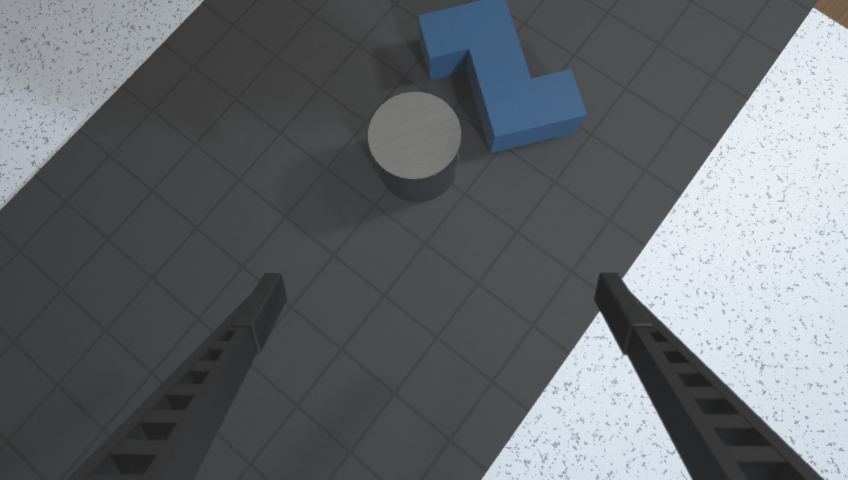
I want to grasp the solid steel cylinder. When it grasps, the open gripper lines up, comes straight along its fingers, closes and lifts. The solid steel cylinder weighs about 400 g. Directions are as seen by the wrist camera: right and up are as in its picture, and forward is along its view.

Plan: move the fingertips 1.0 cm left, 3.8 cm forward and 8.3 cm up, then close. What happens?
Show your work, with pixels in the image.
Open fingertips: (290, 90) and (537, 85)
Their height above the table: 4.4 cm
Way in: clear.
Between the pads: nothing. They close 0.6 cm short of it.
Answer: The fingers miss it, and close on air.

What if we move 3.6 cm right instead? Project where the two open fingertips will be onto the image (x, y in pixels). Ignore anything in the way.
(387, 286) and (700, 286)

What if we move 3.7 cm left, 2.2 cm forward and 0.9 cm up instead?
(211, 258) and (480, 257)
